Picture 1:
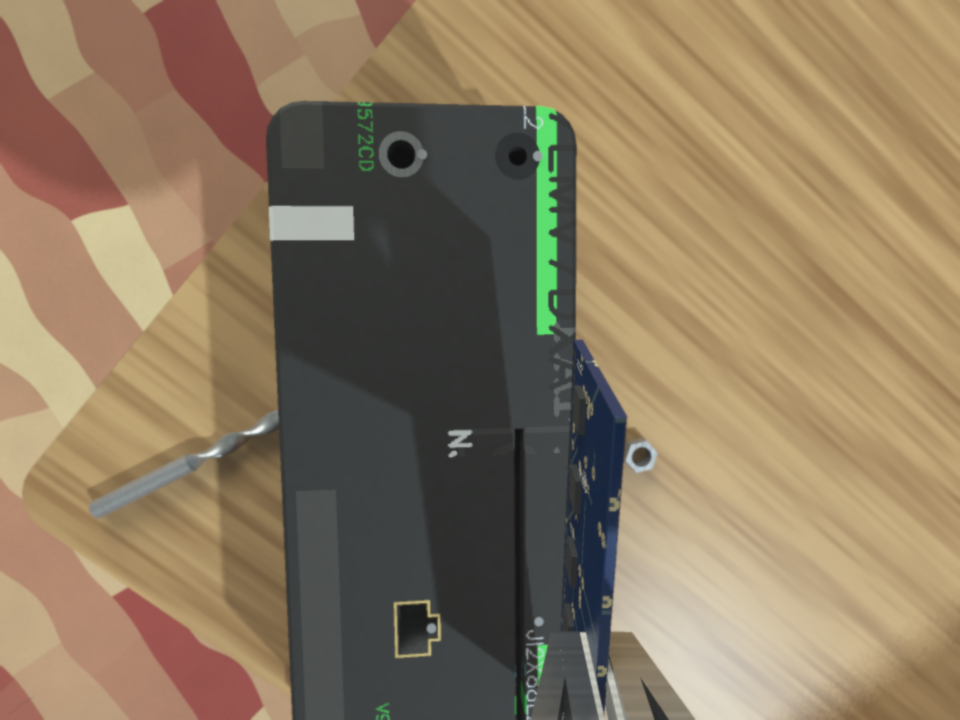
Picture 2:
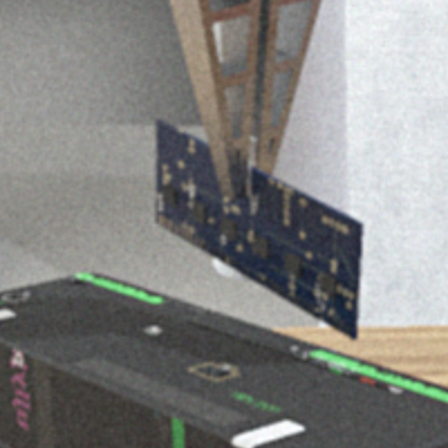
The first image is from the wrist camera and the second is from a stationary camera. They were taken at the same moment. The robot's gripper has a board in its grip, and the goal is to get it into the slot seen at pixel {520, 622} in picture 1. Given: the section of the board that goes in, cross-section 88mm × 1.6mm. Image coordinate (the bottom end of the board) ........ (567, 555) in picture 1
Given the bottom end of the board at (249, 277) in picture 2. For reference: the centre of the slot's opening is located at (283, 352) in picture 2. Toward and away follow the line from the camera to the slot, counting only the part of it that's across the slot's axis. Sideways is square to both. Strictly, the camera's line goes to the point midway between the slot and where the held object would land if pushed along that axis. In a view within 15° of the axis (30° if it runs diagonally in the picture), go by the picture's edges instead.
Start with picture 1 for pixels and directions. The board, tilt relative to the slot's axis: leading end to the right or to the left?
Right
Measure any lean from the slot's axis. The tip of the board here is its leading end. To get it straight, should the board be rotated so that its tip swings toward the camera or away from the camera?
Away from the camera
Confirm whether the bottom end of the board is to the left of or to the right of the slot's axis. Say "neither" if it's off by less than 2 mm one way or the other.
Right
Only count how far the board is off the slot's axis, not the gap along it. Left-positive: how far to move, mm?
14.4 mm
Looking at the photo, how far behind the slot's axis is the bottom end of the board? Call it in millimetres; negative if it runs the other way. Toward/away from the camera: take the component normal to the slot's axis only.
-18.2
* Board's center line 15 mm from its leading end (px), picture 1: (578, 608)
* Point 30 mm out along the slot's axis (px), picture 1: (547, 713)
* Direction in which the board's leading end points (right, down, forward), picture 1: [0.00, -0.30, 0.95]
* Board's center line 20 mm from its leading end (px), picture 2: (250, 214)
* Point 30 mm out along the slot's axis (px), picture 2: (279, 246)
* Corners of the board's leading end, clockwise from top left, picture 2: (160, 226), (164, 225), (352, 336), (347, 338)
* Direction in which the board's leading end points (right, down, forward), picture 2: [0.02, 0.91, 0.42]
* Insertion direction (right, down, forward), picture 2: [0.06, 0.98, 0.20]
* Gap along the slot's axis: 15.6 mm
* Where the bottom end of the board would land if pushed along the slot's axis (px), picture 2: (251, 330)
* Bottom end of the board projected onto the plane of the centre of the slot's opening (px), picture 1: (551, 525)
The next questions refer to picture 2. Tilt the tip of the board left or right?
Right
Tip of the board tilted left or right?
Left
